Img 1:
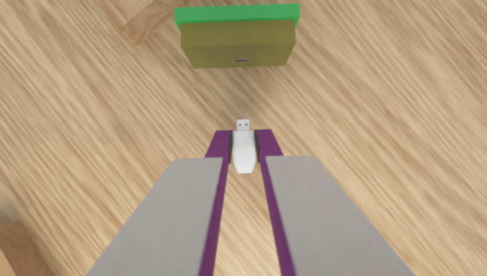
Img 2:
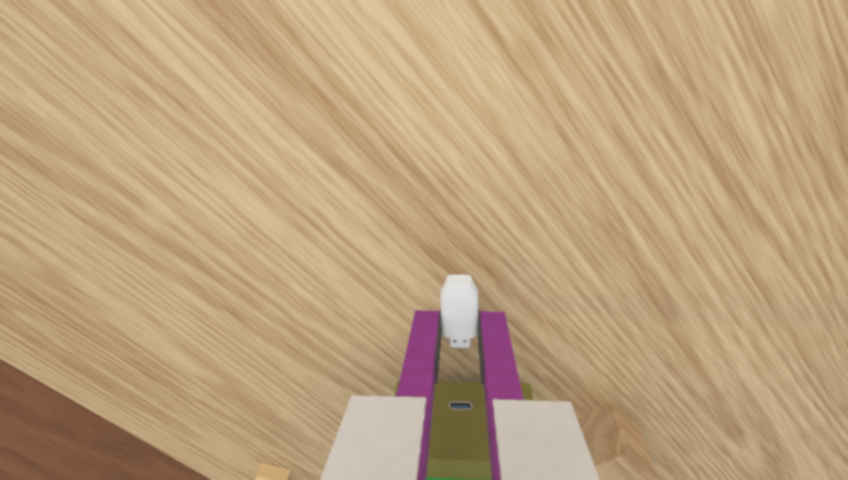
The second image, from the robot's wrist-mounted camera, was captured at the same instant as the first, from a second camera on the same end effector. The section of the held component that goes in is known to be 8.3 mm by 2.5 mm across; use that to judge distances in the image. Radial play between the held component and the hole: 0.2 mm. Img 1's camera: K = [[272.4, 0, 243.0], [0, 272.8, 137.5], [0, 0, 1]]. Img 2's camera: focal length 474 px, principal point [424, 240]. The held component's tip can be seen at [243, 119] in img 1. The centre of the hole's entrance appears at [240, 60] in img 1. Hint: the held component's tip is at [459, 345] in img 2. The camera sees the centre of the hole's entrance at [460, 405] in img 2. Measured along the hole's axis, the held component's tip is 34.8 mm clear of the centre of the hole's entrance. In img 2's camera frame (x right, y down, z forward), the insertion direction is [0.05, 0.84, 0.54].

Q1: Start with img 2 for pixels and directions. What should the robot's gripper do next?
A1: It's lined up and straight, so push it straight in.
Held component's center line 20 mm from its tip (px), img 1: [244, 153]
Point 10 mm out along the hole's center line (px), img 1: [241, 77]
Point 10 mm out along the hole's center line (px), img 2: [460, 389]
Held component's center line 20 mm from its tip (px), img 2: [459, 304]
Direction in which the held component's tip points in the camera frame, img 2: [0.05, 0.84, 0.54]
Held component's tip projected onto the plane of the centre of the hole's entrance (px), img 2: [460, 405]
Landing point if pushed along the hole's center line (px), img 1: [240, 60]
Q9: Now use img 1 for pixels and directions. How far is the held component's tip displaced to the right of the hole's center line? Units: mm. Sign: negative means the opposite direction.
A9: +0.1
